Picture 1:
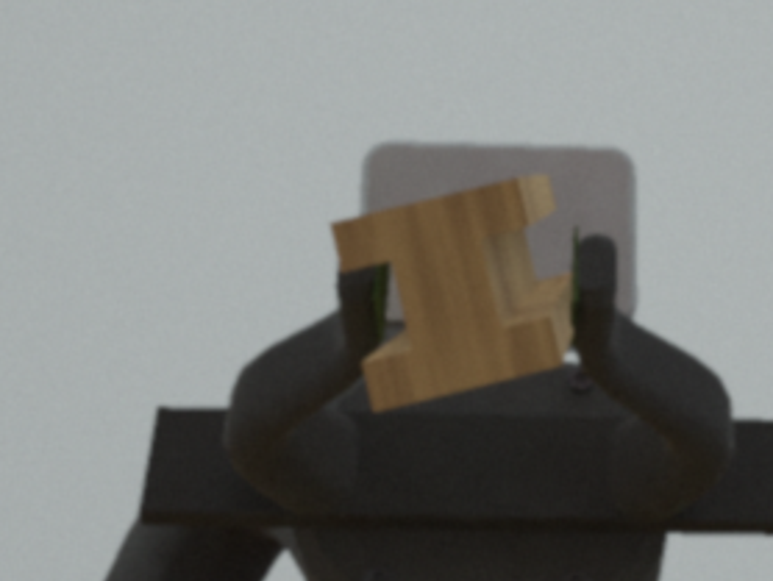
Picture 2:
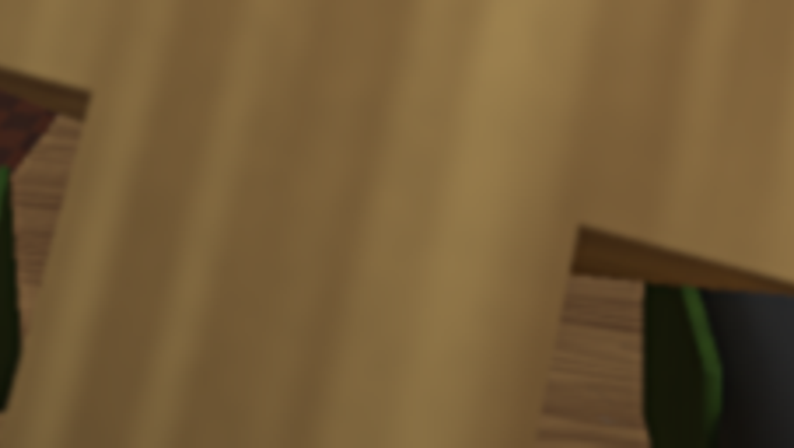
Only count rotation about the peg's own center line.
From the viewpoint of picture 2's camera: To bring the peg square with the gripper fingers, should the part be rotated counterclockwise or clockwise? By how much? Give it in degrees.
counterclockwise, 15°
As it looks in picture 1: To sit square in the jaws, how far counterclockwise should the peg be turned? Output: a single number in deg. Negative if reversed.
-15
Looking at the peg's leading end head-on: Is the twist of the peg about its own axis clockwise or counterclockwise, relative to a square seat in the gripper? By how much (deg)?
counterclockwise, 15°
